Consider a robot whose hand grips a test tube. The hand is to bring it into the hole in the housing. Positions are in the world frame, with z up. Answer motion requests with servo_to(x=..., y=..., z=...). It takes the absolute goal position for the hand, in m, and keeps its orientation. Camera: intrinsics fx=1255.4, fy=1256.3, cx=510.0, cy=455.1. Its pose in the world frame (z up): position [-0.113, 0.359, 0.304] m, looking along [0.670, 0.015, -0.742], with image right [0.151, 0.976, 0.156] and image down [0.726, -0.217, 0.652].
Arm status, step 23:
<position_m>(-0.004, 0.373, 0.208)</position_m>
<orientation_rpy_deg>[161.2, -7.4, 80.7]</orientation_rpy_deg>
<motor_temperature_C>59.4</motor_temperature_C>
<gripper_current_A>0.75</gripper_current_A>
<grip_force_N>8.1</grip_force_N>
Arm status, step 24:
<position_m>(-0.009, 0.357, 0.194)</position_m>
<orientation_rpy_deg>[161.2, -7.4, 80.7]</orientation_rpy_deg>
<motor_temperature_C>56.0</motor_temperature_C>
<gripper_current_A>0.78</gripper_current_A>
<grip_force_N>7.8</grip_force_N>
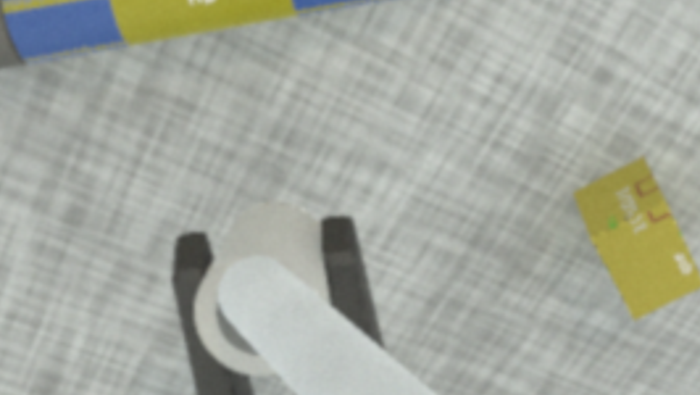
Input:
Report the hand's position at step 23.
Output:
(-0.004, 0.373, 0.208)
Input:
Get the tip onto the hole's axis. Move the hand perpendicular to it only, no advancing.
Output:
servo_to(x=-0.004, y=0.356, z=0.196)
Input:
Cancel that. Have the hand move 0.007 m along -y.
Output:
servo_to(x=-0.009, y=0.350, z=0.194)
